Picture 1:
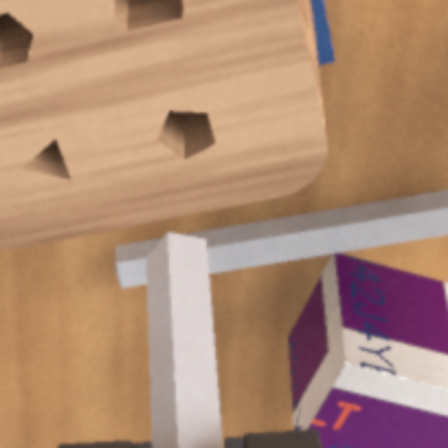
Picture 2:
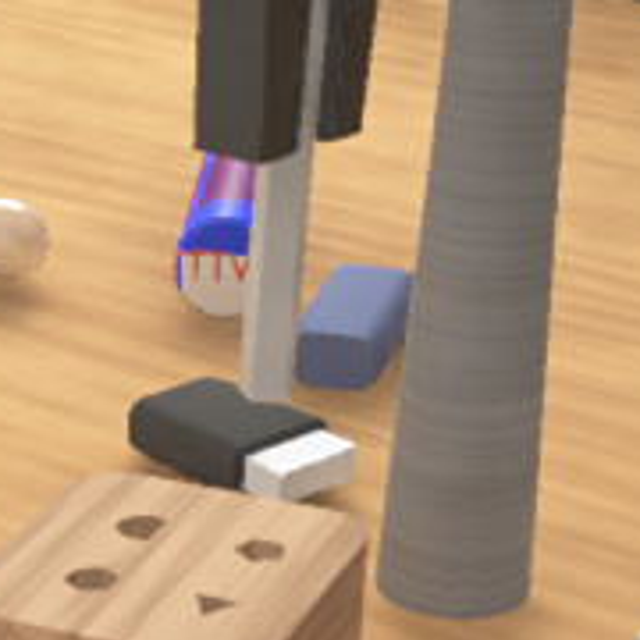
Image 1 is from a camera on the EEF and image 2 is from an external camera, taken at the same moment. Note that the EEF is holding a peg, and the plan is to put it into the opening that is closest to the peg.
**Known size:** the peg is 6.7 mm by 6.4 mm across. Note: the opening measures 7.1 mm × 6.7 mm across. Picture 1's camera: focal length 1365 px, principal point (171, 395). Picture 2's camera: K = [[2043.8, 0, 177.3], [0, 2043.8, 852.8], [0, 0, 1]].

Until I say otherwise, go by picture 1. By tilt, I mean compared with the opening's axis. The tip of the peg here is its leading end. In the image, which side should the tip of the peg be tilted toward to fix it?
Right
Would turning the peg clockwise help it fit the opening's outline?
No.
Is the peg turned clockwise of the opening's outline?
Yes.
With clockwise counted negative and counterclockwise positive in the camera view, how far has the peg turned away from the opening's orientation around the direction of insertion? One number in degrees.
-12°
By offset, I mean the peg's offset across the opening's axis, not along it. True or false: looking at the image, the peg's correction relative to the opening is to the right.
True
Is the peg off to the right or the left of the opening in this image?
The left
